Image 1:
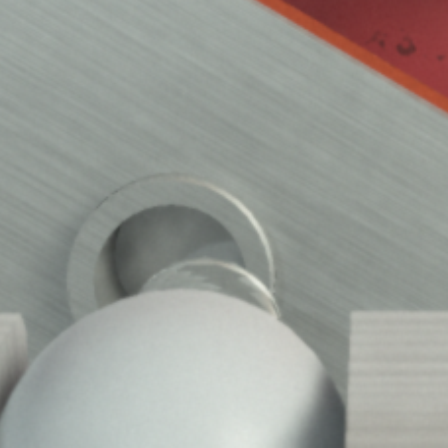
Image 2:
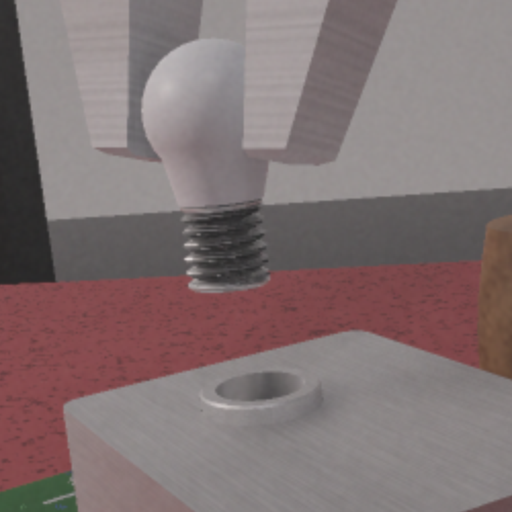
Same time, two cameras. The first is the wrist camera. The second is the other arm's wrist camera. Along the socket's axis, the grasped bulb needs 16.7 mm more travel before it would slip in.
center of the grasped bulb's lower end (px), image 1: (204, 337)
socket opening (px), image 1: (170, 281)
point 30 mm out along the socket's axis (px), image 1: (127, 367)
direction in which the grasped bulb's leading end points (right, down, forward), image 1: [-0.05, -0.02, 1.00]
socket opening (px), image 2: (259, 385)
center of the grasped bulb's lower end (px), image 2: (229, 284)
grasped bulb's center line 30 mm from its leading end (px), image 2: (211, 101)
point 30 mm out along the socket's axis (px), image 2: (240, 206)
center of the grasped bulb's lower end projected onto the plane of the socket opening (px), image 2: (240, 381)
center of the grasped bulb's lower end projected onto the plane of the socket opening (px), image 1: (217, 293)

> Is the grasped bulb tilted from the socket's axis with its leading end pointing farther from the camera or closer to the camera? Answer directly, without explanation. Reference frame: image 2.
closer

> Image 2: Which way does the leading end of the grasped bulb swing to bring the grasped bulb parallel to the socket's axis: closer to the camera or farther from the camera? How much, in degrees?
farther, 2.8°

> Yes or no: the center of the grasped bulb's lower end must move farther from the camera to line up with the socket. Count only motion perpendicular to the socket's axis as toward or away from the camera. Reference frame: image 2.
no
